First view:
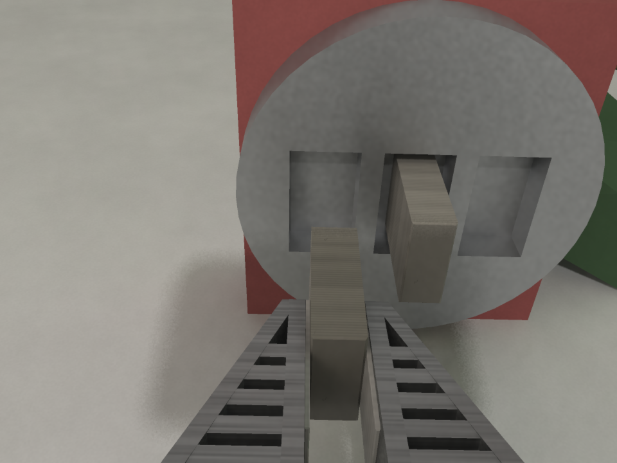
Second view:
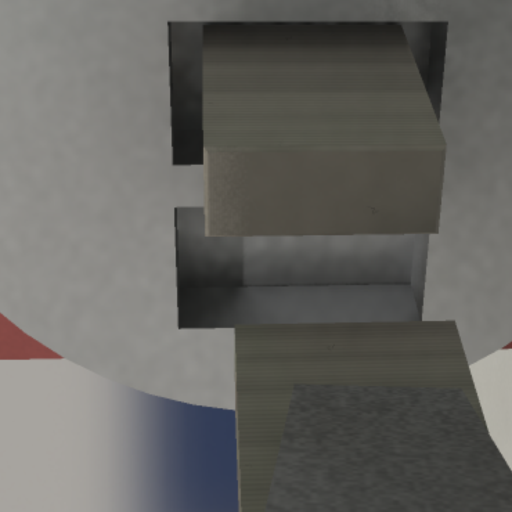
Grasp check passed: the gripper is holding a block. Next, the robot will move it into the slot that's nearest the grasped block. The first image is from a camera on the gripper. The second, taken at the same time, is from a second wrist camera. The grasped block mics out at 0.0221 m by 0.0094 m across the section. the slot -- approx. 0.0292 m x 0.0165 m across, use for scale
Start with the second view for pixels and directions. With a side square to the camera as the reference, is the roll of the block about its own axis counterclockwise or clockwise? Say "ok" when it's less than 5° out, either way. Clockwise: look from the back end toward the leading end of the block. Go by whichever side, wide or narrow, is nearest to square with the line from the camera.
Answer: clockwise
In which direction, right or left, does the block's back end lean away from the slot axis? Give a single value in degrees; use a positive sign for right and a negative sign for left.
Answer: 0
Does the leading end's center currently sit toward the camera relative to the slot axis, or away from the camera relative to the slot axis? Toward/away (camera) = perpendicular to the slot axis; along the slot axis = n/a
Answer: toward
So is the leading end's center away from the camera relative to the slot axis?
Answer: no
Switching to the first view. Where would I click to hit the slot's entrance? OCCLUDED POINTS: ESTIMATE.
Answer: (323, 205)
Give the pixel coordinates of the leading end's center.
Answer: (331, 267)
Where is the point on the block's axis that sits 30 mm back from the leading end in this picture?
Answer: (335, 376)
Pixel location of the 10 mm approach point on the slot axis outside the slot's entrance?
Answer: (323, 229)
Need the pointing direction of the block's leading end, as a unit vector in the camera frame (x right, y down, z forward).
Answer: [0.01, -0.59, 0.81]
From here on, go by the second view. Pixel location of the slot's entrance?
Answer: (302, 267)
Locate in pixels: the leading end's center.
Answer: (343, 358)
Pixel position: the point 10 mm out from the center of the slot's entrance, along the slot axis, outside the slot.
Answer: (308, 315)
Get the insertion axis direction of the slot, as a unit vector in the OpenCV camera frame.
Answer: [-0.08, -0.52, 0.85]
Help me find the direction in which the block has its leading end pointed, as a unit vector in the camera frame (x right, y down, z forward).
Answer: [-0.08, -0.52, 0.85]
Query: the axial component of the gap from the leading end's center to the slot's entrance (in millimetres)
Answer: 20.3 mm
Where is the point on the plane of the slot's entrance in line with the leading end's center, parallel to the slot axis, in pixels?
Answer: (326, 255)
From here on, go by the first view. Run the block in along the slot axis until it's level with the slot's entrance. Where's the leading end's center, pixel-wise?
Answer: (329, 214)
